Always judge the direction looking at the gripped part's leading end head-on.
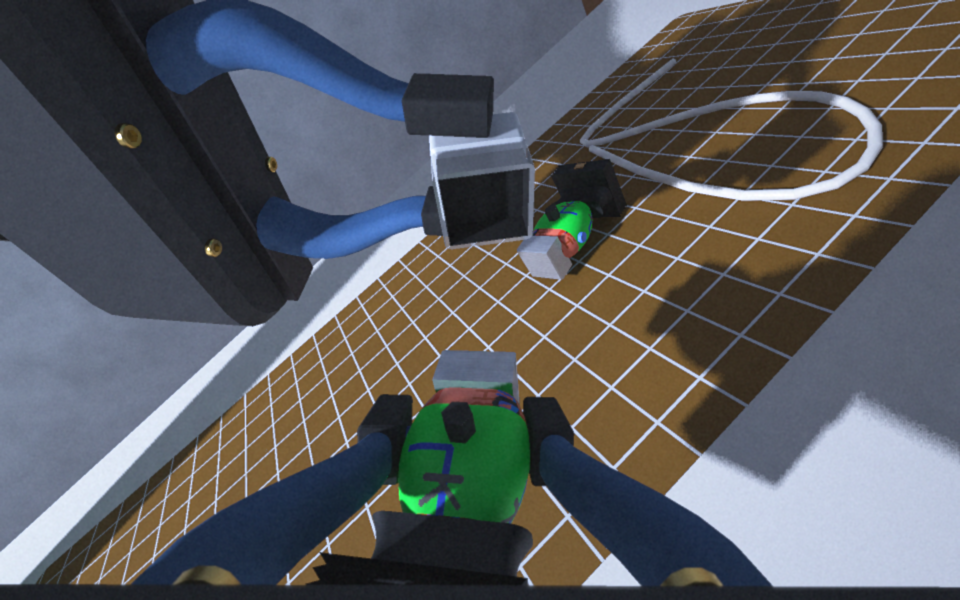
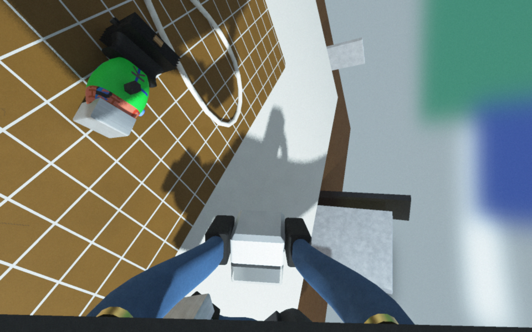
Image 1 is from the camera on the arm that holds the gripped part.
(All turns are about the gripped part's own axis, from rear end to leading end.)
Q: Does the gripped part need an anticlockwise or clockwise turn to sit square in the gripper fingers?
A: Anticlockwise
